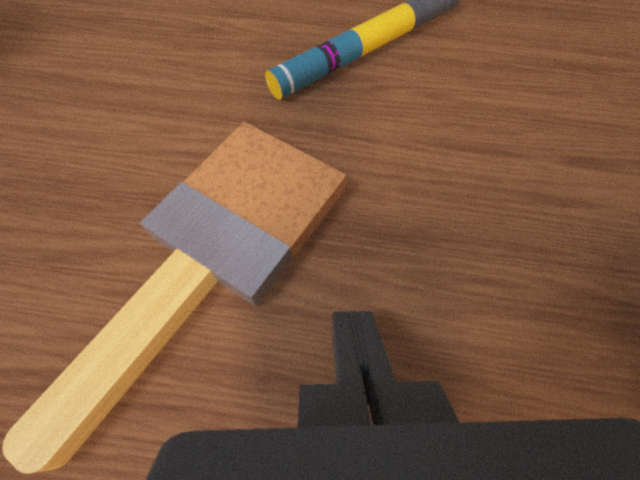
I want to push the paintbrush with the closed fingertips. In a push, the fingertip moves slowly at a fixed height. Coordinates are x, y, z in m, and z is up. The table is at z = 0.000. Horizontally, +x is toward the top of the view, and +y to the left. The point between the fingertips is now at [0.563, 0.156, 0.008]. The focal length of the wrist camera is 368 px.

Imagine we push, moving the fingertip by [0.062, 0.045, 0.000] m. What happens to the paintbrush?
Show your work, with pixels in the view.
The push goes from [352, 328] to [250, 193].
In the view, it goes mostly up.
The center of mass is at [212, 247].
The push's line passes right of the center of mass.
Pushing up, right of the center of mass, turns it counterclockwise.
Answer: It slides, and turns counterclockwise by about 25° (seen from above).
